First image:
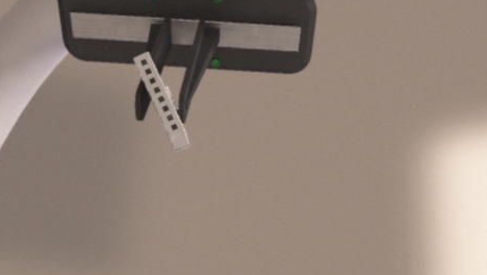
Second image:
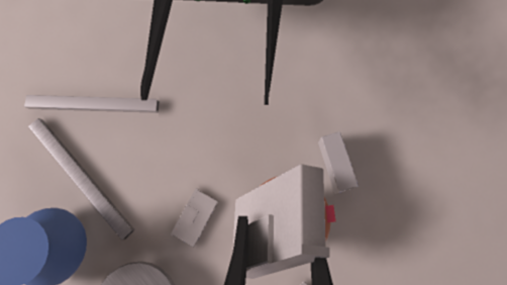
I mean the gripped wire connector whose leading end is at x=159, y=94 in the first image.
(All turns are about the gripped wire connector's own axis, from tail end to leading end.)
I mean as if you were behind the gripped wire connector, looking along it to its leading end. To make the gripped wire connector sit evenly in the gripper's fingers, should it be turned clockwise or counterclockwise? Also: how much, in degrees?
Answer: Counterclockwise, 28°
